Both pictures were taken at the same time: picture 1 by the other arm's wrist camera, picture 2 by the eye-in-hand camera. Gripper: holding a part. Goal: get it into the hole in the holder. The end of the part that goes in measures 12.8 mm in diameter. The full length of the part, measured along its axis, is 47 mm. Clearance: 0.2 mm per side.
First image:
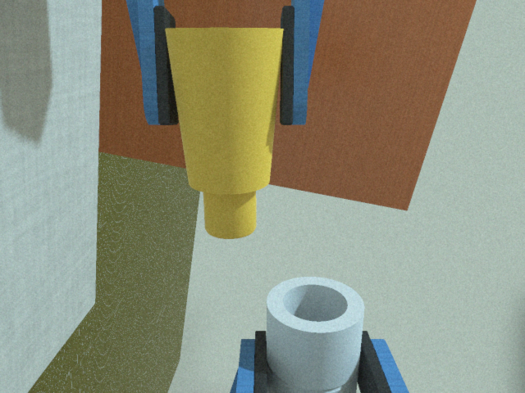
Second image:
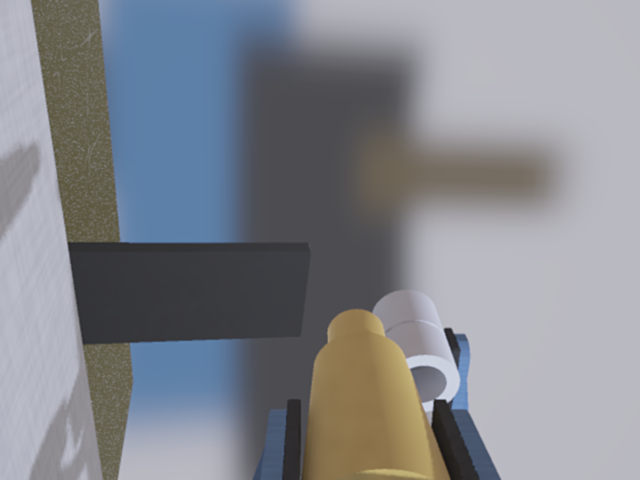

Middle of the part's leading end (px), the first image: [230, 228]
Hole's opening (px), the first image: [314, 301]
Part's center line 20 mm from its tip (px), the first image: [228, 150]
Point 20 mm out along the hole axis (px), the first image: [319, 212]
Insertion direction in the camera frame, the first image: [0.00, 0.94, 0.35]
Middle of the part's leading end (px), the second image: [355, 330]
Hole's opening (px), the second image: [421, 384]
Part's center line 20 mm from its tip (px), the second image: [363, 395]
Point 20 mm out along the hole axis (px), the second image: [437, 448]
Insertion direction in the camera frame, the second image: [-0.02, -0.48, 0.88]
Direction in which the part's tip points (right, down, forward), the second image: [-0.02, -0.48, 0.88]
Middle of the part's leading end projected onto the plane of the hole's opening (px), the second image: [353, 314]
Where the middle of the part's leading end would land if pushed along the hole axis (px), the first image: [231, 250]
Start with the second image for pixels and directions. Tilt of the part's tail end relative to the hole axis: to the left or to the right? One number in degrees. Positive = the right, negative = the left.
0
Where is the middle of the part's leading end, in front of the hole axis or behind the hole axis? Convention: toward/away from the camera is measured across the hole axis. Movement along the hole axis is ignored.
In front
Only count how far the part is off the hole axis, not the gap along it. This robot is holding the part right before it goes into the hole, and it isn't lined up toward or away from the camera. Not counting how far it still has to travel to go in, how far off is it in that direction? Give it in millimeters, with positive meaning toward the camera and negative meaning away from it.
+26.2 mm
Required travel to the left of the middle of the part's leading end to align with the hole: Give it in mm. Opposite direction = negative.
-13.2
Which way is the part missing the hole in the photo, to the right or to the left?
It's missing it to the left.
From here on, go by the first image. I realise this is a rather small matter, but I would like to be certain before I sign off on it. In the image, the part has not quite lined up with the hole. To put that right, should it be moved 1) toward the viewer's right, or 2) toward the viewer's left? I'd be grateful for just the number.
1
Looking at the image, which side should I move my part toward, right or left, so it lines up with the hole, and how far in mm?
Right, 19.1 mm
